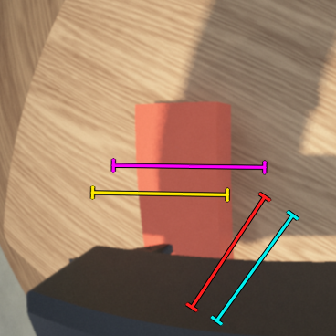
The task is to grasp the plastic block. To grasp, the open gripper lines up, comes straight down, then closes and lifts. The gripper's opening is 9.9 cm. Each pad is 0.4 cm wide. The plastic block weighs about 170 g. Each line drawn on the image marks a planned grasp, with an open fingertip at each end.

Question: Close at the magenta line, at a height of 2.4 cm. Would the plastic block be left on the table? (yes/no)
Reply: no
